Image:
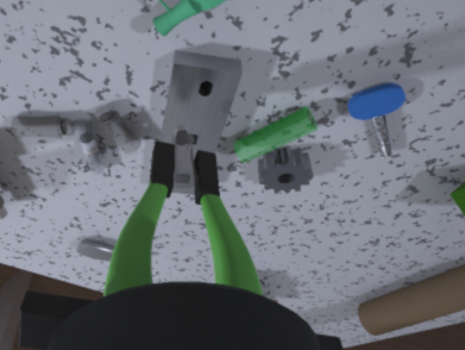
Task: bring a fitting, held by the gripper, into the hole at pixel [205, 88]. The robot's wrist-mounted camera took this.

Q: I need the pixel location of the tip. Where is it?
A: (181, 130)
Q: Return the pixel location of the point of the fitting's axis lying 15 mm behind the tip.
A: (182, 154)
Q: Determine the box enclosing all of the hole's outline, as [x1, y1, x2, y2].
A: [198, 81, 212, 96]
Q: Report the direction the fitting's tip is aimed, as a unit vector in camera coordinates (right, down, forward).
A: [-0.05, -0.74, 0.67]
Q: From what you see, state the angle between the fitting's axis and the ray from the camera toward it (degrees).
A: 43 degrees
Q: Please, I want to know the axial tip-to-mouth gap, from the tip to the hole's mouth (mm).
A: 11.7 mm
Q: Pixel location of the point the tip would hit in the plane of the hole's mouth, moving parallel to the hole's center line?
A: (182, 113)
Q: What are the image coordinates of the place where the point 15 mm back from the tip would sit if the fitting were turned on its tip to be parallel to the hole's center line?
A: (180, 156)
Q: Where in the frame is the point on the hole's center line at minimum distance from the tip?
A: (205, 107)
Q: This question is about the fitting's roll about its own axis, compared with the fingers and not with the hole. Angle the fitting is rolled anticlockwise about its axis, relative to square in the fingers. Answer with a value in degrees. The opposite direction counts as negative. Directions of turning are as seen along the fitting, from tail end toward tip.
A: 8
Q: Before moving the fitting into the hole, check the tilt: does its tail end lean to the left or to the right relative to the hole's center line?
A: Right
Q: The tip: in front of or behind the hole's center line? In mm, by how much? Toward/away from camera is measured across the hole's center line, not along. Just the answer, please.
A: Behind, 15.4 mm
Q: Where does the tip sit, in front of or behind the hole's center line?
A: Behind
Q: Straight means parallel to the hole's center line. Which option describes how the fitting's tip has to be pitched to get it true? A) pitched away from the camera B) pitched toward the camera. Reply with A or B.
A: B
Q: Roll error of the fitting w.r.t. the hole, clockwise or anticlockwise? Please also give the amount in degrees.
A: Anticlockwise, 2 degrees
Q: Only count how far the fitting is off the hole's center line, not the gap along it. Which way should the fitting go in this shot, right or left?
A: It should go right.
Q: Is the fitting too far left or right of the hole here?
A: left
